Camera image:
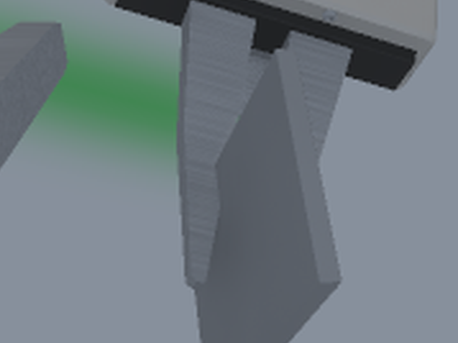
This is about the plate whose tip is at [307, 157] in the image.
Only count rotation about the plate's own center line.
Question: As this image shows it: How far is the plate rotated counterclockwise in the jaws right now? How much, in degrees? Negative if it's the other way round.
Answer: 16.8

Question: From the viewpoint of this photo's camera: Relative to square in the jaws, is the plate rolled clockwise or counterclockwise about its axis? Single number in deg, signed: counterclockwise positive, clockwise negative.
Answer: 16.8

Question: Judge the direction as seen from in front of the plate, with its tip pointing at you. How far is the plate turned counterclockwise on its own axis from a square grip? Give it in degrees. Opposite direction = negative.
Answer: 16.8

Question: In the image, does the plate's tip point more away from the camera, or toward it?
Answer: Toward
